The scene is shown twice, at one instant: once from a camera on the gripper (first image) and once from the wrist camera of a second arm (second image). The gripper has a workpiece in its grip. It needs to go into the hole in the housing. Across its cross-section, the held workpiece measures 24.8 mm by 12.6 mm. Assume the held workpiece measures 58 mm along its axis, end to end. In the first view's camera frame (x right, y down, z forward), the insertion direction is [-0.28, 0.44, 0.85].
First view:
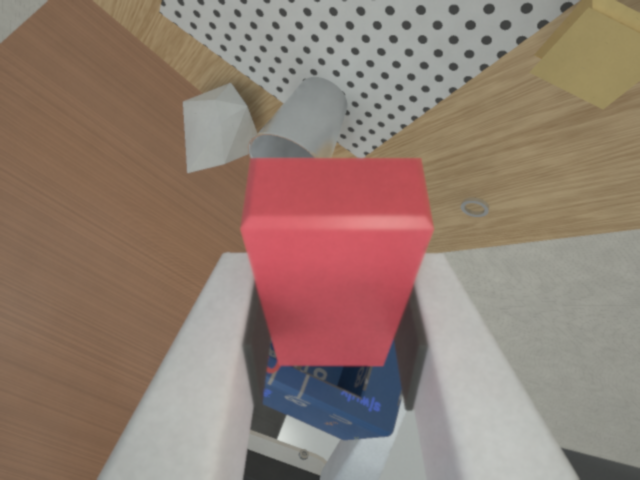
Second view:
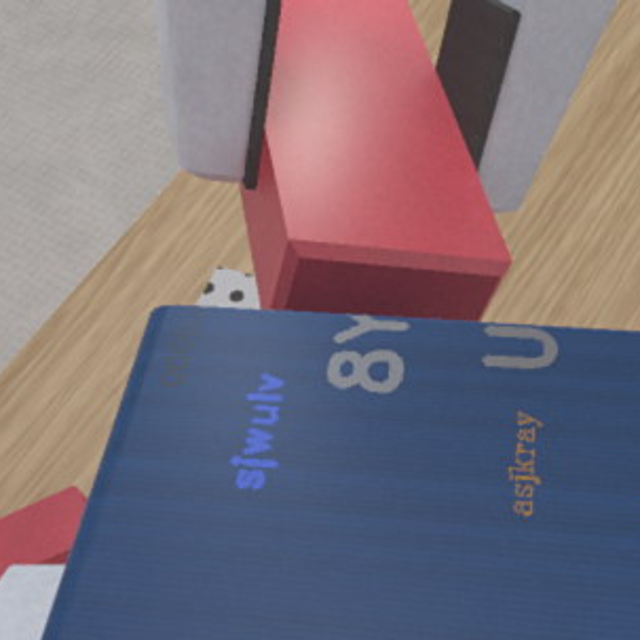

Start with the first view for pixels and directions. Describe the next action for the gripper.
Tilt the workpiece's rear end 17 deg right and 7 deg toward the bottom of the picture, pivoting on its tip. Turn it 20 deg clockwise, as seen from its rear end. Move the workpiece 2.1 mm right and 1.3 mm toward the top of the picture. Then slide it straight in.
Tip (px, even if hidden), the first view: [330, 341]
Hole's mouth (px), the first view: [324, 347]
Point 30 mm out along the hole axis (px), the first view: [364, 317]
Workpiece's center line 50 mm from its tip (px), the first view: [335, 222]
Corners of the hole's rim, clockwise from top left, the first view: [289, 300], [377, 342], [361, 397], [266, 353]
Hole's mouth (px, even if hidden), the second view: [391, 406]
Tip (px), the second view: [389, 303]
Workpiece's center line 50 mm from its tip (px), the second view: [316, 46]
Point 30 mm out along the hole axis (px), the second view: [419, 206]
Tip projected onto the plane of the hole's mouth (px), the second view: [376, 393]
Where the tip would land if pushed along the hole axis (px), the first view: [317, 351]
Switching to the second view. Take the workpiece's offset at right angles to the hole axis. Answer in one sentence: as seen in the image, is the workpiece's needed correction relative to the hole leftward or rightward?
Its needed correction is rightward.
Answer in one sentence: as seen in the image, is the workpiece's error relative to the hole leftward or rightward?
Its error is leftward.
